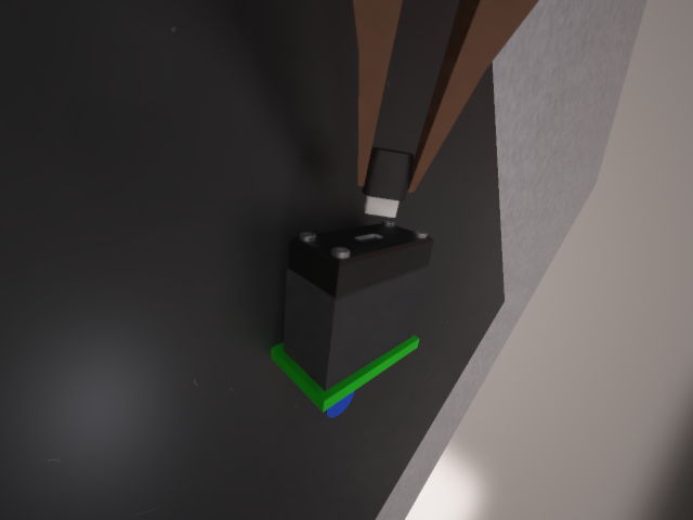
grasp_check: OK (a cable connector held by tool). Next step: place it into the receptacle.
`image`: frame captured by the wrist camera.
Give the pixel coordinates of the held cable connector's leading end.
(379, 214)

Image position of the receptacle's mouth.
(369, 237)

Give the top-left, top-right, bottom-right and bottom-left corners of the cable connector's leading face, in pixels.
(363, 209), (393, 214), (395, 218), (364, 213)

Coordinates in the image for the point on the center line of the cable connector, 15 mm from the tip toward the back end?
(386, 181)

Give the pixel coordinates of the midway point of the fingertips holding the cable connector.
(385, 186)

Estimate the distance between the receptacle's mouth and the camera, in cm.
13.9 cm

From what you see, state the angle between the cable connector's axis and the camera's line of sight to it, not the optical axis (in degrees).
74

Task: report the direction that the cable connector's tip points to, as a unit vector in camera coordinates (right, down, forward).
[-0.15, 0.89, 0.43]

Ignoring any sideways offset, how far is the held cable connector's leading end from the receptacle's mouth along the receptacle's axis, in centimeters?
1.11 cm

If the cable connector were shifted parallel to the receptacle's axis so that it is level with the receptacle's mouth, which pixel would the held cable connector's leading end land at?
(375, 236)

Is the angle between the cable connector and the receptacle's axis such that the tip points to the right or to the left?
left

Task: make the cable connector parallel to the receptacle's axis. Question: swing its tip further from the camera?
no

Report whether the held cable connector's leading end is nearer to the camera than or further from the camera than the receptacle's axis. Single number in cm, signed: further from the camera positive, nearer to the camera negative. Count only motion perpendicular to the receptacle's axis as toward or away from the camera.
0.24

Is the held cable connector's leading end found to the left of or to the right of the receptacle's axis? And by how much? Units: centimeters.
0.30 cm right

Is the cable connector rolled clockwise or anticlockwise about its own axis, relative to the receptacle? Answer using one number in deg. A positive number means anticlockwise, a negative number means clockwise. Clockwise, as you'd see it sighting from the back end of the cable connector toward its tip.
-43

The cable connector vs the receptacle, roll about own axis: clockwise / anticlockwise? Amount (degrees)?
43° clockwise

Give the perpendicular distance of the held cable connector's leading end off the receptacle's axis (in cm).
0.38
